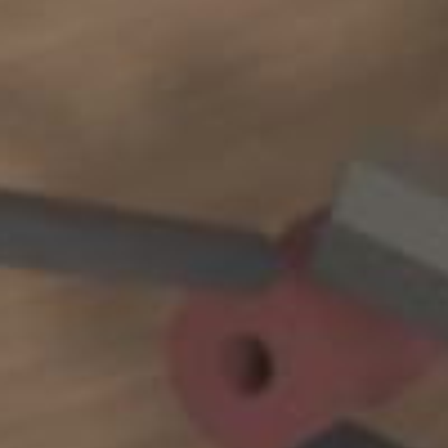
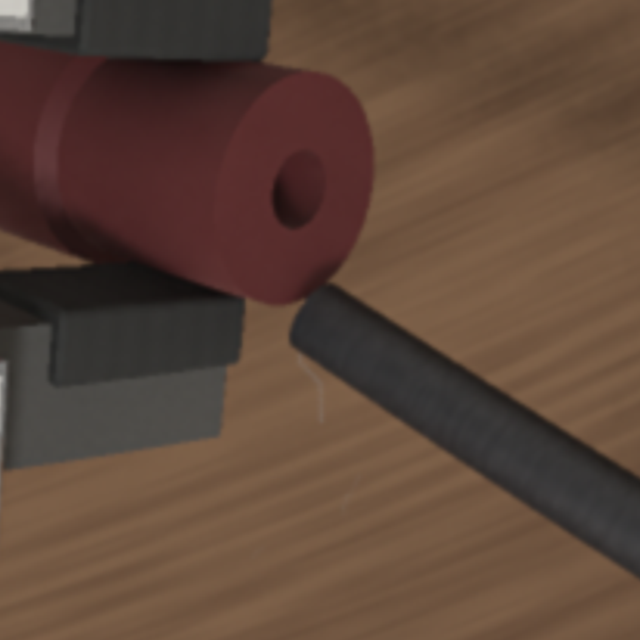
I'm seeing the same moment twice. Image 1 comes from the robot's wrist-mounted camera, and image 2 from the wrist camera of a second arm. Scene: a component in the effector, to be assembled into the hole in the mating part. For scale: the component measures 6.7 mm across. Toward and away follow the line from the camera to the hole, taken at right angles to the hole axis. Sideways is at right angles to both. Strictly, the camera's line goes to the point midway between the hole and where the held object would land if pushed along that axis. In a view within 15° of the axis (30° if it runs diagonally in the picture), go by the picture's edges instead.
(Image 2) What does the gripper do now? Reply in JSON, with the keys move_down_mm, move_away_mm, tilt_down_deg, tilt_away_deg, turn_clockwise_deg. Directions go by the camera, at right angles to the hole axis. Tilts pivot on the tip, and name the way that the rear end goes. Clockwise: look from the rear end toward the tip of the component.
{"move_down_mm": -10.2, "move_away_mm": -5.4, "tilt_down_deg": -15, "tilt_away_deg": -10, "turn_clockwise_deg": 0}

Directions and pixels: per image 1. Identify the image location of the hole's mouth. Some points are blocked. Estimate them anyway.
(246, 365)

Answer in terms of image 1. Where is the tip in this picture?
(255, 264)

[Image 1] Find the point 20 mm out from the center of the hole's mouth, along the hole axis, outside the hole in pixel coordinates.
(140, 421)

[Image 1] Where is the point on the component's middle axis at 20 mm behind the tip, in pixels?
(157, 250)

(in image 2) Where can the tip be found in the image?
(314, 316)

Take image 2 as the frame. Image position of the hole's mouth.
(299, 189)

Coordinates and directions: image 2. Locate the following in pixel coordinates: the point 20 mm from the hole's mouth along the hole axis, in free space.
(492, 235)

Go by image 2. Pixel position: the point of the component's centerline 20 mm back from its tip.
(496, 435)

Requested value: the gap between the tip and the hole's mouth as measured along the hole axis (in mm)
1.2

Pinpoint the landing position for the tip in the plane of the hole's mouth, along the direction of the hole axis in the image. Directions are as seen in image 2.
(304, 313)

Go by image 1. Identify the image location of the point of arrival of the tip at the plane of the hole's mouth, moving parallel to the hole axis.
(260, 261)
